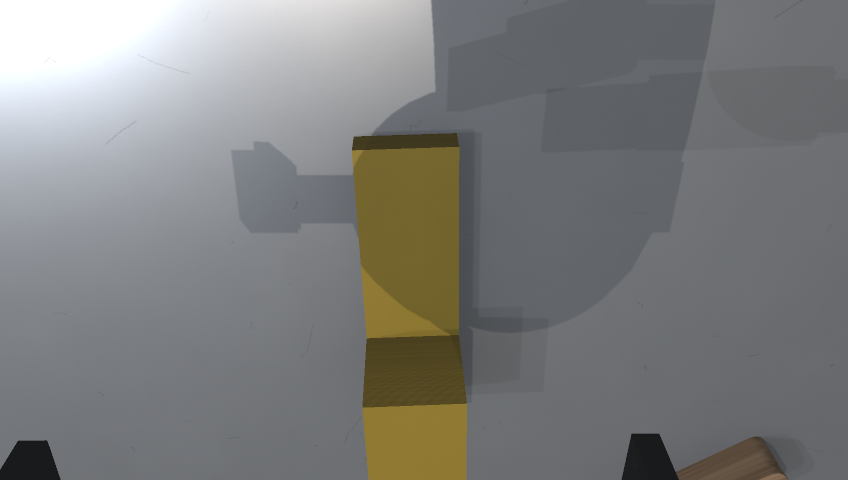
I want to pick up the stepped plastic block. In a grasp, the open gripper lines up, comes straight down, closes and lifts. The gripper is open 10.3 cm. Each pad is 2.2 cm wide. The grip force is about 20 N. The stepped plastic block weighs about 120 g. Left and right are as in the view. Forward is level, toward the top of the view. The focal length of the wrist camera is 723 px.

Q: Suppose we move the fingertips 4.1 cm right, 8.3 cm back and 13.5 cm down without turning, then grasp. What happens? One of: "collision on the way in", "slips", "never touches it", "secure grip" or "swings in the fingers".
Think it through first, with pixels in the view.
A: Open fingertips: [351, 358] and [604, 356]
Their height above the table: 2.9 cm
Way in: clear.
The fingers overlap it by 2.6 cm from their tips.
Width at the pads: 4.0 cm
Once gripped, the pads press on it head-on.
Weight: about 120 g
Center of mass: [413, 345], 0.3 cm horizontally from the middle of where it's gripped
The pads can hold that.
Answer: secure grip

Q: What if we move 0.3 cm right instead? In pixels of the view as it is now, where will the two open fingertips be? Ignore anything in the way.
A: [82, 479] and [638, 472]

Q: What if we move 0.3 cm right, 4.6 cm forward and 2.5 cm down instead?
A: [73, 193] and [635, 193]

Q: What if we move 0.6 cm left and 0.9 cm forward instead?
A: [19, 446] and [596, 439]

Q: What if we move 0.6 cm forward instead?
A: [55, 454] and [625, 448]

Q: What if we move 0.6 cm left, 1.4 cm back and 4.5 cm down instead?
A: [127, 376] and [543, 373]
